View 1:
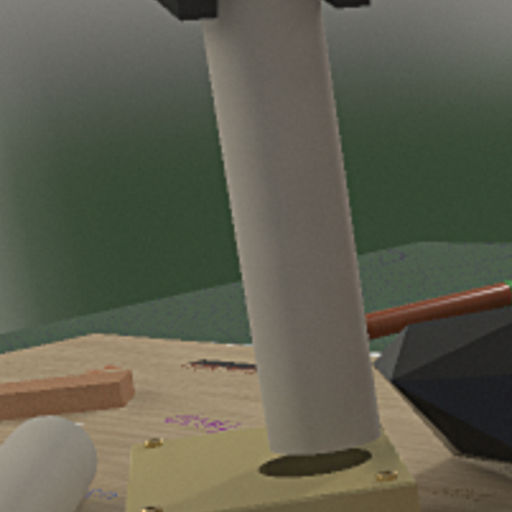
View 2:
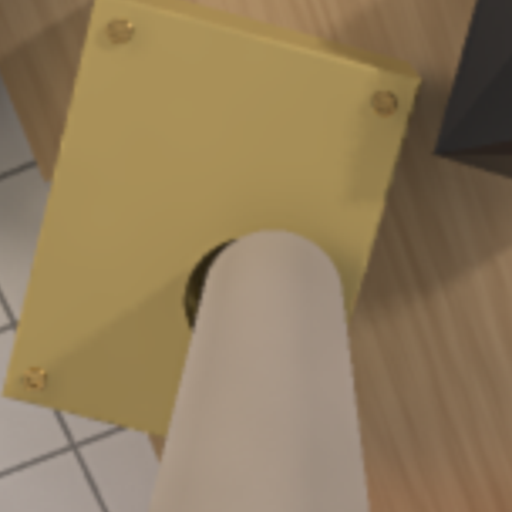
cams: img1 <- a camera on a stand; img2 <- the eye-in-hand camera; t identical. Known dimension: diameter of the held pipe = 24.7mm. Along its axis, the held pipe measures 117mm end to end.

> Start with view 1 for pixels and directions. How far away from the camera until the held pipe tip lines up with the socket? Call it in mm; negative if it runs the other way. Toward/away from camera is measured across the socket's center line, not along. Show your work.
View 1: leading end at (325, 440), socket at (315, 462)
View 2: leading end at (273, 296), socket at (252, 302)
Let g be the gap along the axis, d the offset away from view 1's camera, and s the offset to the right in view 1
s ≈ 2.9 mm
In view 1 it looks 4.4 mm out along the axis: 0.97 g + 0.23 d = 4.4
In view 2 it looks -1.4 mm out along the axis: 0.33 g - 0.92 d + 0.21 s = -1.4
Solving: g = 3.7 mm, d = 3.5 mm
Answer: -3.5
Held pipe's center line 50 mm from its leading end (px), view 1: (291, 213)
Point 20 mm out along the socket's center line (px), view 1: (302, 373)
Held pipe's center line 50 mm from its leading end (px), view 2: (265, 416)
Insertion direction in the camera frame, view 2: [0.00, -0.21, 0.98]
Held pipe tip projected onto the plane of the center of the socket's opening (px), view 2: (273, 290)
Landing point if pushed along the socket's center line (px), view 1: (328, 456)

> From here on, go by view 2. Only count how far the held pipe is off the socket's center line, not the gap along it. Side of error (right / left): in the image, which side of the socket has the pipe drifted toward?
Right

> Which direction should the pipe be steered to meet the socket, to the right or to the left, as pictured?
It should be steered to the left.
